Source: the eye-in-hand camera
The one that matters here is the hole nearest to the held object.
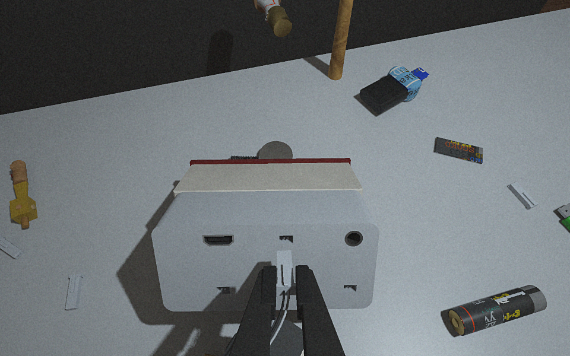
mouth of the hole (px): (286, 239)
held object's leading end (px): (284, 253)
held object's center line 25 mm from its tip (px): (286, 290)
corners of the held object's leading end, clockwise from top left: (276, 250), (291, 249), (291, 257), (277, 257)
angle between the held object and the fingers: 6°
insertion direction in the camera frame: [-0.01, -0.37, 0.93]
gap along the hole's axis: 13.1 mm
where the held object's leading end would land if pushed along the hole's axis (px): (283, 239)

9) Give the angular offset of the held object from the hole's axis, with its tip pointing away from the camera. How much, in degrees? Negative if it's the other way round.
-4

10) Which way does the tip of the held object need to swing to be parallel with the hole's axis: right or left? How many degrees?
right, 2°

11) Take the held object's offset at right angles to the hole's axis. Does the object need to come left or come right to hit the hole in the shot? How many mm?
Right, 1.3 mm

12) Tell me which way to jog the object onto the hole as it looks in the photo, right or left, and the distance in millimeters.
Right, 1.3 millimeters
